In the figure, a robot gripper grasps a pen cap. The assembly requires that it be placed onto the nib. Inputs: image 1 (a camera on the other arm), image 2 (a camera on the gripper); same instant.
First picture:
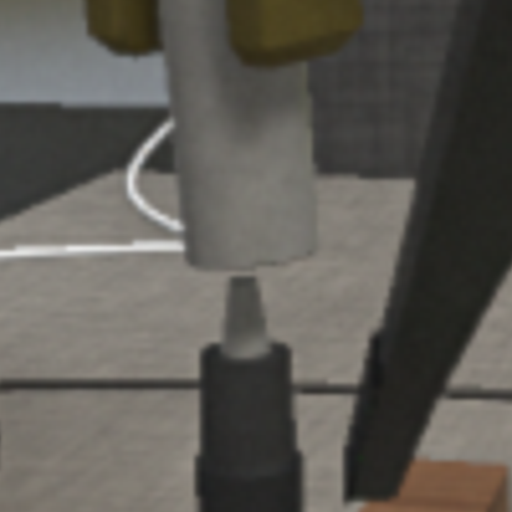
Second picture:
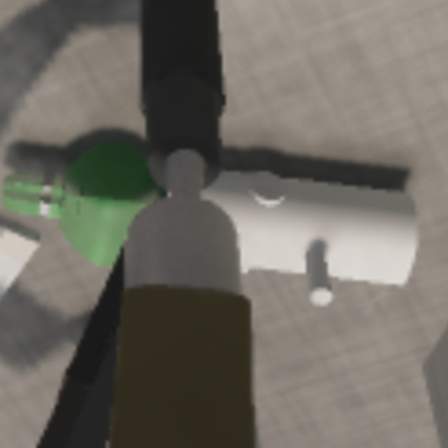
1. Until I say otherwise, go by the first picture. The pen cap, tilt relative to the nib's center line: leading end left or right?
Right
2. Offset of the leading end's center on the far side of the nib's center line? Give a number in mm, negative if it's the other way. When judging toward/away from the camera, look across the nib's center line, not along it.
-1.7
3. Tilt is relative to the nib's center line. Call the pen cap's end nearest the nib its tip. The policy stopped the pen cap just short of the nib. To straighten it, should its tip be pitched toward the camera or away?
Its tip should be pitched away from the camera.
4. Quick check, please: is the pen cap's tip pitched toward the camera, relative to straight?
Yes
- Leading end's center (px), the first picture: (252, 256)
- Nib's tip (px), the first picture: (243, 279)
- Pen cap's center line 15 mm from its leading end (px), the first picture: (237, 86)
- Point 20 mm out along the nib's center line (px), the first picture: (235, 54)
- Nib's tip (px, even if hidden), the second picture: (186, 209)
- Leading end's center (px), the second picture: (182, 239)
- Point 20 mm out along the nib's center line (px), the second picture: (192, 368)
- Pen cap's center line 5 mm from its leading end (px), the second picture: (183, 273)
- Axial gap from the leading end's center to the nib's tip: 2.5 mm
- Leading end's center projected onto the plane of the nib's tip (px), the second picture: (181, 222)
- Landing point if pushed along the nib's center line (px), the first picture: (253, 283)
